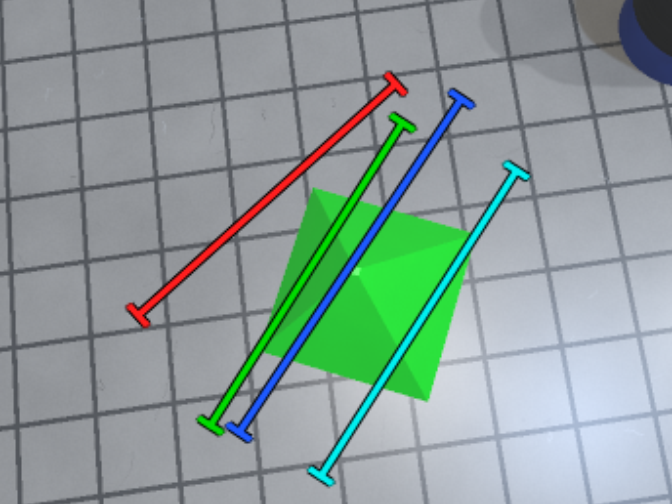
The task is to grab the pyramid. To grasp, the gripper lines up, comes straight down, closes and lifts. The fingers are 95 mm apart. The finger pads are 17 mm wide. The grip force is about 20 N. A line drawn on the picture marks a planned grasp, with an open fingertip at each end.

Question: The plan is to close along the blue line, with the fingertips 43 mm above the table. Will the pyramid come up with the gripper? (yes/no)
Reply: no
